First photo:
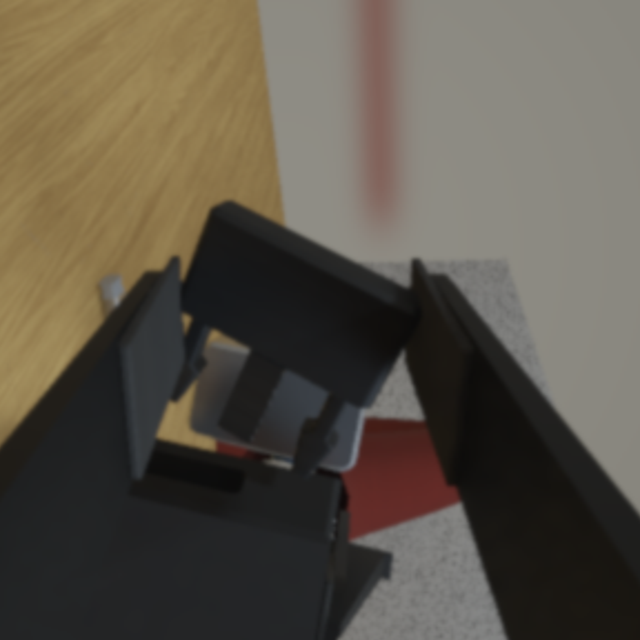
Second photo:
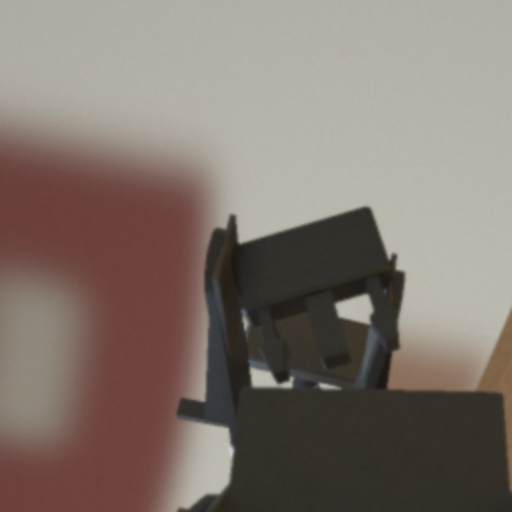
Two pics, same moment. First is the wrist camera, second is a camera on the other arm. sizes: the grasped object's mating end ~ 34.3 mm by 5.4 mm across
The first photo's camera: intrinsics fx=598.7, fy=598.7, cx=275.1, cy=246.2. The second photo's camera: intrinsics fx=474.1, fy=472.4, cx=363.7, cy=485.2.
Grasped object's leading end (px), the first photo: [237, 428]
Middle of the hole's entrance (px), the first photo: [154, 462]
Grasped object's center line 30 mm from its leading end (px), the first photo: [298, 296]
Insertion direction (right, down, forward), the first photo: [-0.10, 0.94, 0.33]
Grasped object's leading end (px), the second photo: [336, 361]
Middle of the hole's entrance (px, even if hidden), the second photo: [398, 404]
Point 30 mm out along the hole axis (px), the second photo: [399, 298]
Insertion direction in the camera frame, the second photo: [-0.03, 0.95, -0.30]
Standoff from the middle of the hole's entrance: 9 mm
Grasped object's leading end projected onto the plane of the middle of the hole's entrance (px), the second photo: [335, 396]
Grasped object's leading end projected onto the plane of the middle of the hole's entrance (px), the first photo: [233, 469]
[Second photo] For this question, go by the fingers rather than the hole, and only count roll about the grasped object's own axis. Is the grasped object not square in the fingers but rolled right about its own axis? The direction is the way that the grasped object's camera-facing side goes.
No
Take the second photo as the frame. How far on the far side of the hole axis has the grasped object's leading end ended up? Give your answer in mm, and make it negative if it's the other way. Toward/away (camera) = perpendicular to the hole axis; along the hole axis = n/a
-3
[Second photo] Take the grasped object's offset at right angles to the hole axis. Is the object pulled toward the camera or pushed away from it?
pulled
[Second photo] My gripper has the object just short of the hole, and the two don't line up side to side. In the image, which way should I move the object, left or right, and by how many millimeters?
Right, 15 mm
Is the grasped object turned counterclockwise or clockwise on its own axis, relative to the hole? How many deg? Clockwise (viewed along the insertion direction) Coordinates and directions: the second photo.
Clockwise, 6 deg
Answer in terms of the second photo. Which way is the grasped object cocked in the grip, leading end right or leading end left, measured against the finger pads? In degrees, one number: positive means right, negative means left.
22
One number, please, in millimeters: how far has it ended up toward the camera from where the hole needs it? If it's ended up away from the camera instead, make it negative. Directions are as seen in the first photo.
+2 mm
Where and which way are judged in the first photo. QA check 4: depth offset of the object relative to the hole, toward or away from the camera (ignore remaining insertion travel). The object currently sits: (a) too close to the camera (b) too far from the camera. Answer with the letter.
a
